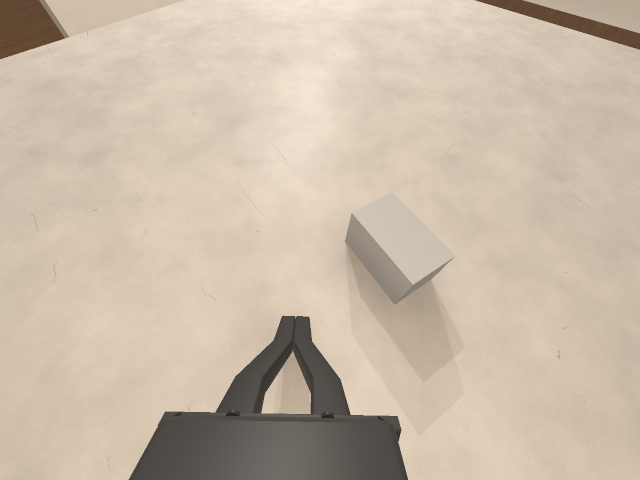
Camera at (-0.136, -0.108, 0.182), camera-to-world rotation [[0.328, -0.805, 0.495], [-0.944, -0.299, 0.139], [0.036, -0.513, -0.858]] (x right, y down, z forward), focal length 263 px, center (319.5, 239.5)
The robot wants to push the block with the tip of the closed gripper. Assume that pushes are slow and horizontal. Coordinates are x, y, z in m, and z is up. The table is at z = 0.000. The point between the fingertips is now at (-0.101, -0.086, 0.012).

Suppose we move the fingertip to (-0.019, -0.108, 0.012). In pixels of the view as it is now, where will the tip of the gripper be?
(361, 230)

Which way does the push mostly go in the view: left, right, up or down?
up

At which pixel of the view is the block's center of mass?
(393, 247)

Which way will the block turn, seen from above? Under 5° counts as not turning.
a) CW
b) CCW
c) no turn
a
